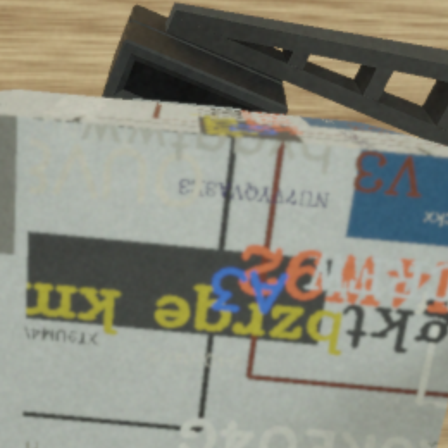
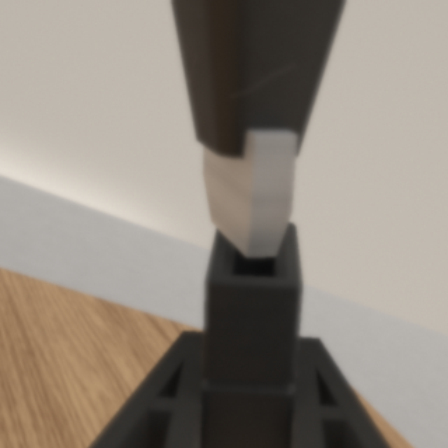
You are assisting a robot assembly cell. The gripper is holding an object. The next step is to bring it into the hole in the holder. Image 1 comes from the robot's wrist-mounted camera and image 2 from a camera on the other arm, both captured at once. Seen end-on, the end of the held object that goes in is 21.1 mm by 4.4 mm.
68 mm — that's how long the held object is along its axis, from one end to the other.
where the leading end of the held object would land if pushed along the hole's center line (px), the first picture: [185, 112]

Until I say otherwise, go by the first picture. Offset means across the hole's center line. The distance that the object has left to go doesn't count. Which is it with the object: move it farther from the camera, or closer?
Move it closer to the camera, 1.4 mm.

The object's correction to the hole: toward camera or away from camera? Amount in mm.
Toward camera, 1.4 mm.
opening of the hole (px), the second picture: [255, 247]
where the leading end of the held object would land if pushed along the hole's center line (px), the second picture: [241, 244]
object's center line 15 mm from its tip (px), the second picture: [247, 103]
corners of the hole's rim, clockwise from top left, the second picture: [237, 223], [276, 225], [277, 275], [231, 272]

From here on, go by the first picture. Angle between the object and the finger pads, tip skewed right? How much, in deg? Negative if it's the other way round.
0

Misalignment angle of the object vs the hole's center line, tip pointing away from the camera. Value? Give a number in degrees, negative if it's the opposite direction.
0
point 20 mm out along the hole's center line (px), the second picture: [265, 63]
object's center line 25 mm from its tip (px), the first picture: [181, 174]
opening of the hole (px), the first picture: [194, 104]

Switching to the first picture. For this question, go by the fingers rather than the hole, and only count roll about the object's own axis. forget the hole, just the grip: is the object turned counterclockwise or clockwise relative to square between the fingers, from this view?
clockwise

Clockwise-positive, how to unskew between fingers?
-3°
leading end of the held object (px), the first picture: [185, 114]

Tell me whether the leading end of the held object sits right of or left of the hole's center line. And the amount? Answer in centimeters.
0.13 cm left

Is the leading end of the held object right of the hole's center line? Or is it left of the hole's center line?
left

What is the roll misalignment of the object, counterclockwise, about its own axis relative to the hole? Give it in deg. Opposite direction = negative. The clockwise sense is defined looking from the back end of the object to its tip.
18

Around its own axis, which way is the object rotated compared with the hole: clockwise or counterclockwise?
counterclockwise
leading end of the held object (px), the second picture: [241, 238]
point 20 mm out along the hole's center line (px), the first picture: [192, 150]

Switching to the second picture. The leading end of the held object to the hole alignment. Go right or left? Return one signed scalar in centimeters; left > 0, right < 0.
-0.17

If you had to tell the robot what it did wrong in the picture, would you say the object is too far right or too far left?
I'd say it's too far left.
